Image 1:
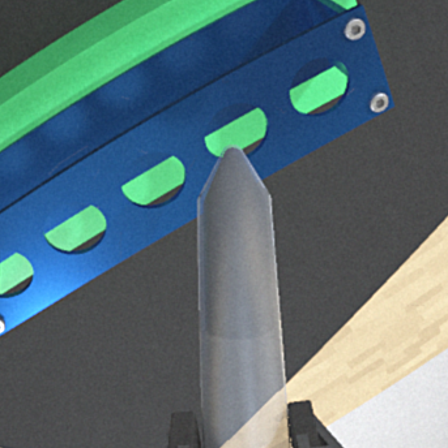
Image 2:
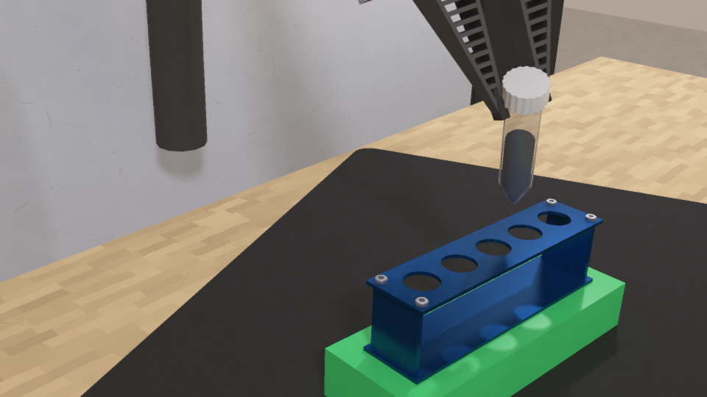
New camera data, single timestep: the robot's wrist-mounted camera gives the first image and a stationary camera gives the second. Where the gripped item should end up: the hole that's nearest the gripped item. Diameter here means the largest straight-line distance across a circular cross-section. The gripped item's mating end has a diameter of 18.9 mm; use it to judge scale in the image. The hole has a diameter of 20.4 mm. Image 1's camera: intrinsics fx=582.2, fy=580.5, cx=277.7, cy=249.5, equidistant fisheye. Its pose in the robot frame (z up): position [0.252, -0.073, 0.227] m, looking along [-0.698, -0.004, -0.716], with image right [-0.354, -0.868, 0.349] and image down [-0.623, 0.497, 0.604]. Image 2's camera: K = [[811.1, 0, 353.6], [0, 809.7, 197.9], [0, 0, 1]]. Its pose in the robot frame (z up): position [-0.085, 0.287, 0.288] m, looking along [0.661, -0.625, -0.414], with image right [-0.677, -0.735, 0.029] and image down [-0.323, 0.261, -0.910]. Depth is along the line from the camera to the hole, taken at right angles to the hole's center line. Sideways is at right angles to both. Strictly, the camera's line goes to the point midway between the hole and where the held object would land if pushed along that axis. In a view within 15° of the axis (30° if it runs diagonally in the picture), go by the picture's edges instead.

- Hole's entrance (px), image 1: (237, 133)
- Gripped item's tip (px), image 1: (232, 149)
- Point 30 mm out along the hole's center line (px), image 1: (270, 183)
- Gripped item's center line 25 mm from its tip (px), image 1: (235, 228)
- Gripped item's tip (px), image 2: (513, 200)
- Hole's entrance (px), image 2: (525, 232)
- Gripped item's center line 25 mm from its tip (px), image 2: (516, 172)
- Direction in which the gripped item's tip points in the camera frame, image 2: [0.08, 0.63, 0.77]
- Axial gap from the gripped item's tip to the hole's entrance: 19 mm
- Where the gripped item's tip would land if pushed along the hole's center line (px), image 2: (509, 229)
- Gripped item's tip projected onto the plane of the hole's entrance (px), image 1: (214, 120)

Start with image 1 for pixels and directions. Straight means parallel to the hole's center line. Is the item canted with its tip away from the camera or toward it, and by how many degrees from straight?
Tip toward the camera, 14°

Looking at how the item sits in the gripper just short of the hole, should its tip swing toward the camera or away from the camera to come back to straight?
Its tip should swing 14° away from the camera.

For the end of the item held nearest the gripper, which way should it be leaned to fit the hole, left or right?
right

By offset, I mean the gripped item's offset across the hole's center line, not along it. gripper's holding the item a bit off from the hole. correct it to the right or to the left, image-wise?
to the right

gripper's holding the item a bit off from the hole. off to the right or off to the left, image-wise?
to the left

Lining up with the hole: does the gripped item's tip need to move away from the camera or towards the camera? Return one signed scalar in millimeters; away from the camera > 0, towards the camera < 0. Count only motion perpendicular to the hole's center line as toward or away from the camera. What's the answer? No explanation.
8

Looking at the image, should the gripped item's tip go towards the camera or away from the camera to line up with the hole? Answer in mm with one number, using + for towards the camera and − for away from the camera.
-8
